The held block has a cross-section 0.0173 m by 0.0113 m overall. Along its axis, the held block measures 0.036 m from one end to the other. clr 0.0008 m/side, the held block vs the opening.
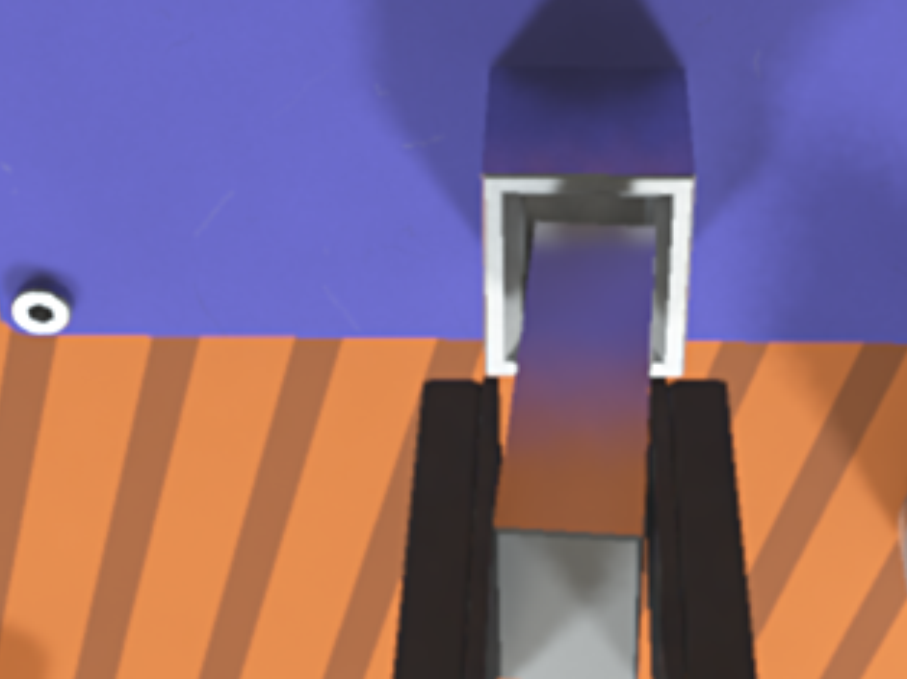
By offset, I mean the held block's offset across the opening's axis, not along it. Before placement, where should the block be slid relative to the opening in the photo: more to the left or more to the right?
It should be slid more to the left.
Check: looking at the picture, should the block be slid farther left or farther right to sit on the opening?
Farther left
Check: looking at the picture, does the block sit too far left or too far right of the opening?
Too far right
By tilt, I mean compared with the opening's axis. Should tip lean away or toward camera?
toward
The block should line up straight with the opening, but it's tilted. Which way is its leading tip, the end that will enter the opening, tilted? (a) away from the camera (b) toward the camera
a
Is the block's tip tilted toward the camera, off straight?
No.
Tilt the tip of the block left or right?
Left
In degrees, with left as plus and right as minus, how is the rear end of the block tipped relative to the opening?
+4.1°
